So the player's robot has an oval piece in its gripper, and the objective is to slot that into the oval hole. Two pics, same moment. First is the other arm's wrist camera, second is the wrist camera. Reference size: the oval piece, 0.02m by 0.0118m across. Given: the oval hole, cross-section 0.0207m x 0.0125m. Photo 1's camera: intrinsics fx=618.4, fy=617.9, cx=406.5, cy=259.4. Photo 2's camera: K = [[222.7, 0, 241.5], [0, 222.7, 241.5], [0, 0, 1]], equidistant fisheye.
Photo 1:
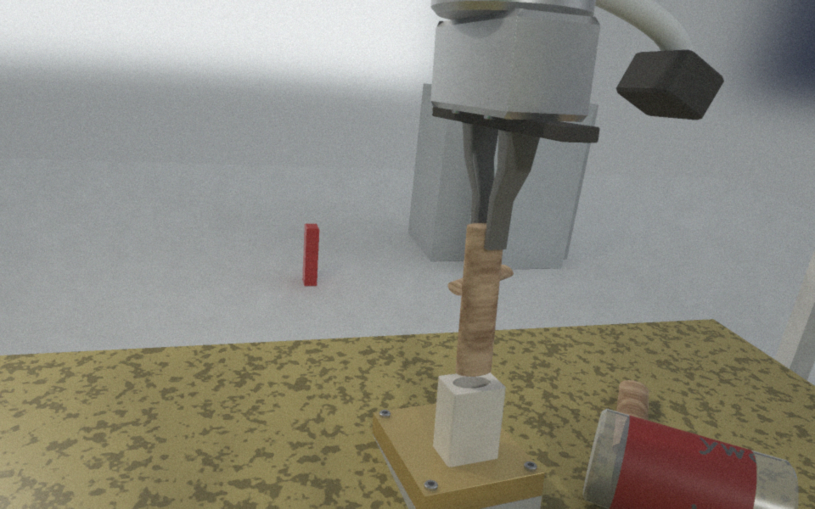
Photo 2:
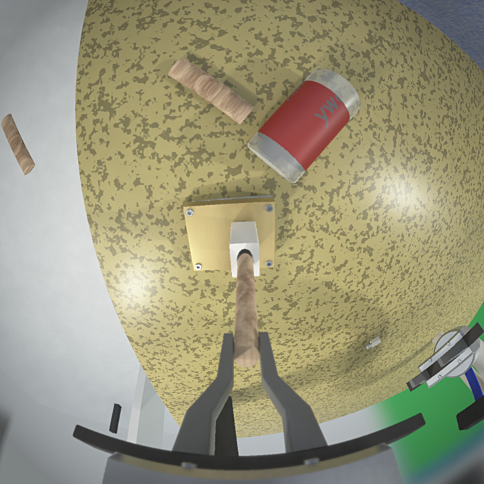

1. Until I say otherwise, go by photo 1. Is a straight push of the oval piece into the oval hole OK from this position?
Yes. It's lined up and straight, so push it straight in.
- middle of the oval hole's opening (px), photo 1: x=471, y=382
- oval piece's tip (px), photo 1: x=473, y=371
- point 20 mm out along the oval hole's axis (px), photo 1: x=475, y=346
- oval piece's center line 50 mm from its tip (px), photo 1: x=481, y=279
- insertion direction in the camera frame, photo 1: [-0.06, 0.96, 0.28]
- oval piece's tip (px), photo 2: x=245, y=265
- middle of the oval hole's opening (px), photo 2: x=245, y=260
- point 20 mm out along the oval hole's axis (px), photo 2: x=245, y=276
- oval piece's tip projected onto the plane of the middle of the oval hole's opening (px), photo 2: x=245, y=260
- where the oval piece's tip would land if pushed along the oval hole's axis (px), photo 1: x=472, y=382
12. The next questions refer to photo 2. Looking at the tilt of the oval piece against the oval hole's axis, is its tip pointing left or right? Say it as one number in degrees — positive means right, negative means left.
1
